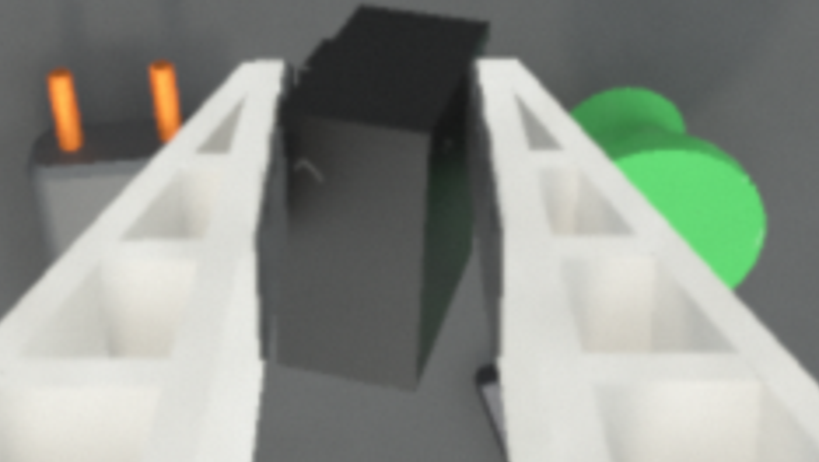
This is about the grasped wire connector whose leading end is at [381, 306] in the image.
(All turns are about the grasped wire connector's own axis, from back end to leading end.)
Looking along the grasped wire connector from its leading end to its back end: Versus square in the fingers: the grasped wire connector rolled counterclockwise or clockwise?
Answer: counterclockwise
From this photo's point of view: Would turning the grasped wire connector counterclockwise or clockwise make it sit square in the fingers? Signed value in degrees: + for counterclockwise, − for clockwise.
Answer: +15
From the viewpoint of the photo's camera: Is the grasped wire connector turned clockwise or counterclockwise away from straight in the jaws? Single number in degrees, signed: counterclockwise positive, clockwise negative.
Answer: -15
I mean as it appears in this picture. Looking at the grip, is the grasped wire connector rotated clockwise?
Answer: yes
